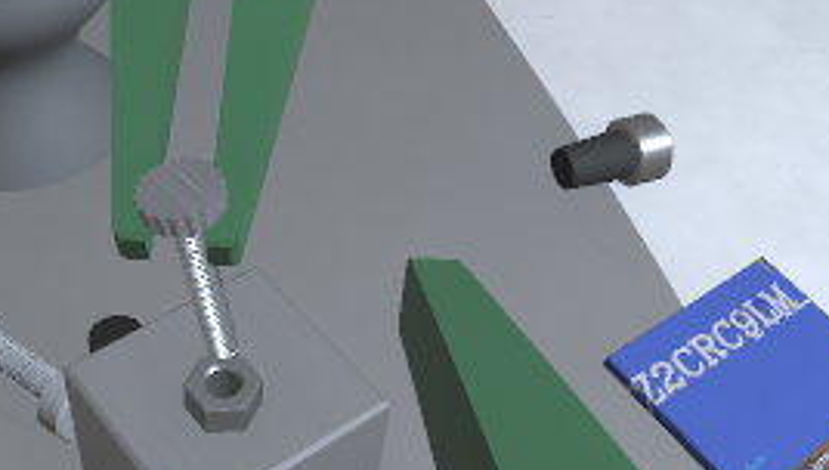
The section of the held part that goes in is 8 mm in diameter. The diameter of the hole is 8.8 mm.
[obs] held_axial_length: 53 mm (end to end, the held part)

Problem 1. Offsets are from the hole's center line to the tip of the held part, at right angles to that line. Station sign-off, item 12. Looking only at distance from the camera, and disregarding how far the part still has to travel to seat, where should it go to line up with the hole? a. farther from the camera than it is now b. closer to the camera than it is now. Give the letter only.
b
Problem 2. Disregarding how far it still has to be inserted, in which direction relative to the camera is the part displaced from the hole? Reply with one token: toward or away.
away
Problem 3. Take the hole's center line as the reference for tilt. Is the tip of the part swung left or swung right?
It's swung right.
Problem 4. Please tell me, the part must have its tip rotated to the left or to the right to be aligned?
To the left.
